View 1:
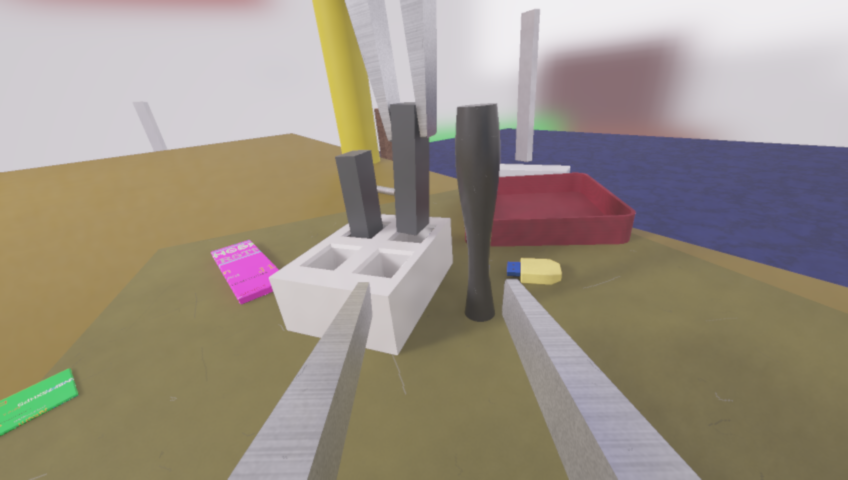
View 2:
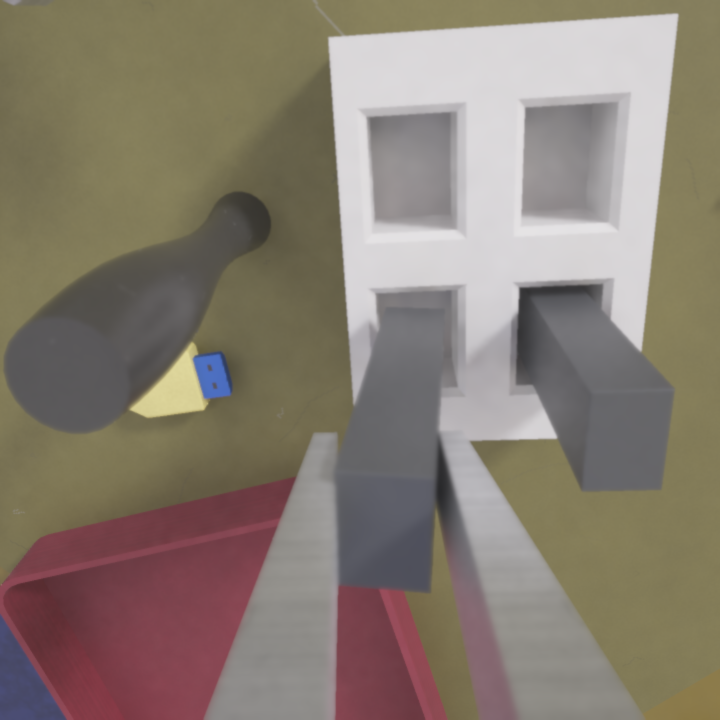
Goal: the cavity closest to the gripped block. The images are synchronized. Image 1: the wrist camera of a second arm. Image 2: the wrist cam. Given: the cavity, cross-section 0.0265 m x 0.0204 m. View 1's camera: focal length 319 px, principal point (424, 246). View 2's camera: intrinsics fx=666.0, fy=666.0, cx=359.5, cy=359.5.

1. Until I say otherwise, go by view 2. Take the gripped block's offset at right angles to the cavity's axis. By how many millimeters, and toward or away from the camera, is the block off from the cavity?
0.8 mm toward the camera.
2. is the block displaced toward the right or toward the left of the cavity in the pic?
toward the left
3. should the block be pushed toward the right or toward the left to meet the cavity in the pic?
toward the right
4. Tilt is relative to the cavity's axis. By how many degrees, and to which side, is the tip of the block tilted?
5° to the right
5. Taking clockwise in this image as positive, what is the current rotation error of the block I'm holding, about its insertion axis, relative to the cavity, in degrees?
+3°
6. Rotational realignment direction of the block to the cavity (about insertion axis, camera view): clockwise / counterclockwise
counterclockwise
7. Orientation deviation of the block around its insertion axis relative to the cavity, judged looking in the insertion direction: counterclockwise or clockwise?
clockwise
